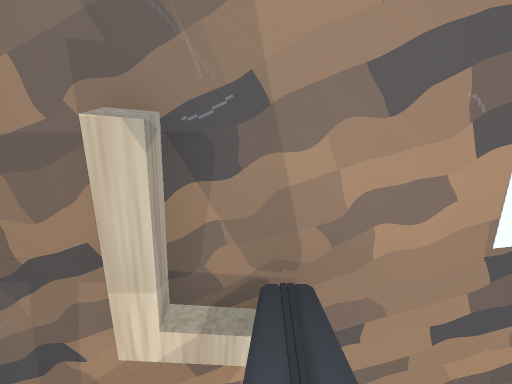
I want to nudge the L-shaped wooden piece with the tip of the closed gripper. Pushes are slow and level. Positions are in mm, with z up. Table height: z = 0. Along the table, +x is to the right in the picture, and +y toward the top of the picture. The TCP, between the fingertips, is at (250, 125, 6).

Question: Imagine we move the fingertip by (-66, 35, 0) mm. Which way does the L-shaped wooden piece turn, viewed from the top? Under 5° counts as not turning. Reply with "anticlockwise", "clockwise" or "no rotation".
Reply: anticlockwise

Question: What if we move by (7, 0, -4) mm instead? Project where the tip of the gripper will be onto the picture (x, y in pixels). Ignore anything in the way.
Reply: (304, 283)
